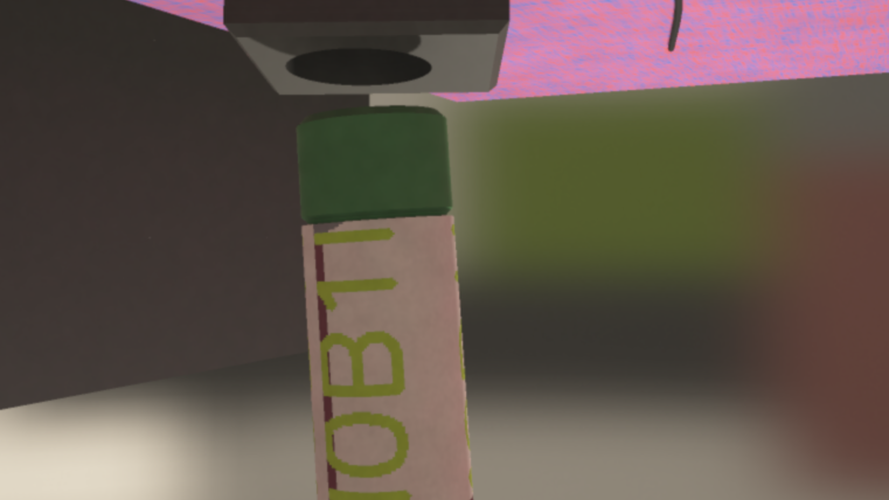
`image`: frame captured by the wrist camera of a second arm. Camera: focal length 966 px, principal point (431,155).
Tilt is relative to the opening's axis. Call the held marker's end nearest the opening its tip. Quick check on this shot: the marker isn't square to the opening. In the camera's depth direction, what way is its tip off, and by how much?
Toward the camera, 4°
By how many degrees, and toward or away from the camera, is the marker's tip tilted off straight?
4 degrees, toward the camera.
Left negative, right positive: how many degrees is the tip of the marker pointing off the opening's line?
-4°
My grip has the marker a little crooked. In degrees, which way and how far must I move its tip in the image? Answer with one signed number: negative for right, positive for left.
-4°
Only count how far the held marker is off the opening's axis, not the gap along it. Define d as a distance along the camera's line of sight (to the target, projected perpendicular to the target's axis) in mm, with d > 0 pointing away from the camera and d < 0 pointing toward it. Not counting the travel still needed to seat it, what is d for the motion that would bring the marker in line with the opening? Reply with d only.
5.4
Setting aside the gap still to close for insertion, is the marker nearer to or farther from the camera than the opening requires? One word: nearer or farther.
nearer
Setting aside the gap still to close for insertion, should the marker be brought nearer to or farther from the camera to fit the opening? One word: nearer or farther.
farther
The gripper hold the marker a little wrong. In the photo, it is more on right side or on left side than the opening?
Right side
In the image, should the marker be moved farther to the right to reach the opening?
No
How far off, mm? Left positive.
-1.5 mm
